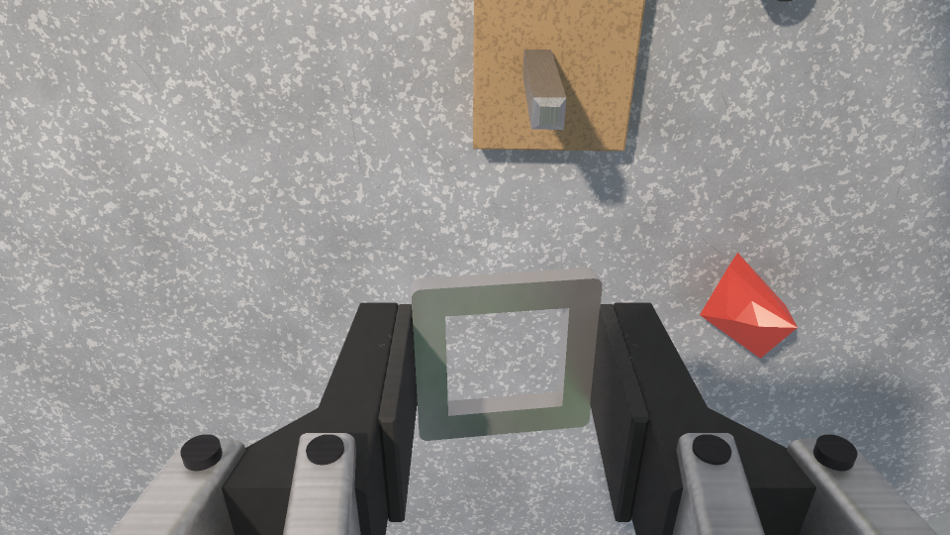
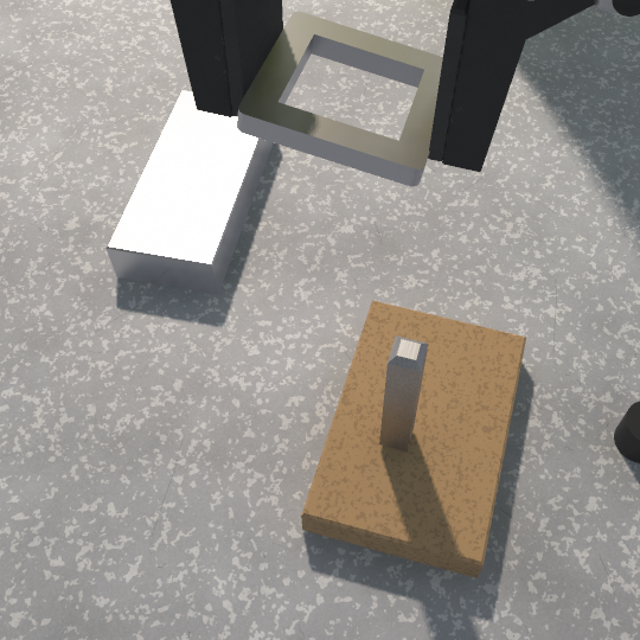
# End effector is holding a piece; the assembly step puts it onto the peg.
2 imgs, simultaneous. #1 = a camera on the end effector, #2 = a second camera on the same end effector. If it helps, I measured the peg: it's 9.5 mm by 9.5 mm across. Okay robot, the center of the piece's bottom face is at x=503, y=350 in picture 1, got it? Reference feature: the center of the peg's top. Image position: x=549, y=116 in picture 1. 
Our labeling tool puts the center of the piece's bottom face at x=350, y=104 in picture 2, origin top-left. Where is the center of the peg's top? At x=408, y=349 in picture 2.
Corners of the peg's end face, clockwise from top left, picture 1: x=540, y=106, x=559, y=106, x=558, y=125, x=538, y=125
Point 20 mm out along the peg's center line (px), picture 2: x=414, y=308
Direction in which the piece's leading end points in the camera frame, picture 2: [-0.19, 0.58, 0.79]
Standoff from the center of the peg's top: 92.1 mm
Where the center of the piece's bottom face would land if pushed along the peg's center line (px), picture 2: x=346, y=368
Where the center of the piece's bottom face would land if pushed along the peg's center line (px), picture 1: x=496, y=150
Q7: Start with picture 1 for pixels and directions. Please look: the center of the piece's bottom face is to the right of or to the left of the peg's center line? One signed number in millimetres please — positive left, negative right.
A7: 16.5
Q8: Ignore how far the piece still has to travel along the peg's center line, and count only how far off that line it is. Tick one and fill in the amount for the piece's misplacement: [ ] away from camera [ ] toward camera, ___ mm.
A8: Away from camera, 8.0 mm
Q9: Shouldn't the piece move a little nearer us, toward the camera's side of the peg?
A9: Yes
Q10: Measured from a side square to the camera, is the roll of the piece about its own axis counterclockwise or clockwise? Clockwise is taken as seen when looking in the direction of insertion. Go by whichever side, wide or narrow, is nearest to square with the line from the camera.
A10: Clockwise
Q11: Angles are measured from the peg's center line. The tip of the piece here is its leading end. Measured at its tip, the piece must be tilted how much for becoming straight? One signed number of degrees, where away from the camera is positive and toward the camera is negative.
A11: -3°
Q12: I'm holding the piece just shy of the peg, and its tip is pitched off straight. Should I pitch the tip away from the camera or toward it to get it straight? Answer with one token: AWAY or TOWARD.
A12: TOWARD
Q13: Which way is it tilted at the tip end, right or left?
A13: left
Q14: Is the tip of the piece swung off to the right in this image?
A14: No.
